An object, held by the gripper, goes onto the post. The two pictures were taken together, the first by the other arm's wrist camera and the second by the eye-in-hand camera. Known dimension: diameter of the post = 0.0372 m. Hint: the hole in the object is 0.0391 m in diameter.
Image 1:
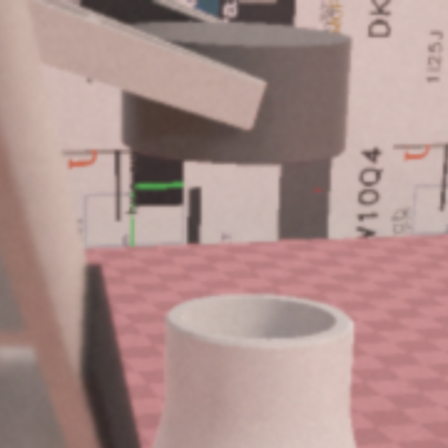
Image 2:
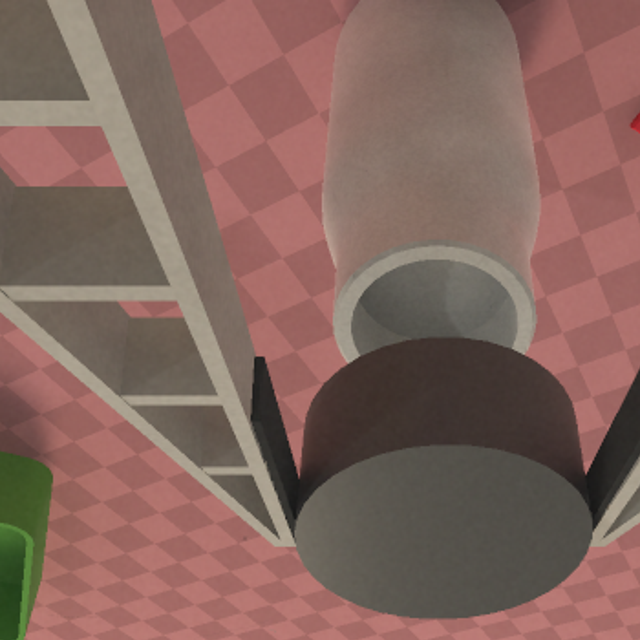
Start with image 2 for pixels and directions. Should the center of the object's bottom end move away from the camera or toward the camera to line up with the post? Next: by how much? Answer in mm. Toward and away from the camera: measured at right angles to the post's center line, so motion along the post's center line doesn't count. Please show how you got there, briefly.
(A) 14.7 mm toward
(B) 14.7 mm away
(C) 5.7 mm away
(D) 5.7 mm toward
Image 2: leading end at (439, 440), post at (434, 329)
Image 1: leading end at (233, 145), post at (259, 317)
Let g be the gap along the axis, d the offset away from image 2's camera, and s the offset to the right in image 2
s ≈ 0.3 mm
In image 2 it looks 16.7 mm out along the axis: 0.65 g + 0.76 d = 16.7
In image 1 it looks 31.6 mm out along the axis: 0.97 g - 0.02 d + 0.26 s = 31.6
Solving: g = 32.4 mm, d = -5.7 mm
Answer: C

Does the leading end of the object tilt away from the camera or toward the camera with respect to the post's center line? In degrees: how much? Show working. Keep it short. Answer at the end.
If it were straight, the object would be seen about 48° from end-on
It's seen about 48° from end-on
Its back end leans 48 - 48 = 0°
Answer: 0°

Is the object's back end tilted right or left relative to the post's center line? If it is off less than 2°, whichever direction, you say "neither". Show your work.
Leading end at (439, 440)
10 mm back along its center line: (441, 490)
If it were straight, that would be at (441, 490)
The difference has a component of 0.0 px right
At about 6.71 px/mm, that's 0.0 / 6.71 = 0.0 mm
Its back end leans asin(0.0 / 10) = 0° that way
Answer: neither

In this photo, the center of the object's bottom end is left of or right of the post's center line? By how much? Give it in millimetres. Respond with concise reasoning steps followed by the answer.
Leading end at (439, 440), post at (434, 329)
Gap along the axis ≈ 32.5 mm
Pushed straight on, it lands at (435, 303)
Its miss has a component of 1.4 px right
Scale that way ≈ 5.56 px/mm
Offset = 1.4 / 5.56 = 0.3 mm
Answer: 0.3 mm right

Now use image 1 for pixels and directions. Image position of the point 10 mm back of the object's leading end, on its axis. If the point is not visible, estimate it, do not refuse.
(235, 89)

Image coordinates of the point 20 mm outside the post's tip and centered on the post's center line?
(263, 214)

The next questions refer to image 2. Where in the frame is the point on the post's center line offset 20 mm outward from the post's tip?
(437, 409)

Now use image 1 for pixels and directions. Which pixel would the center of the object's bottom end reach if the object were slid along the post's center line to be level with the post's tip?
(229, 315)
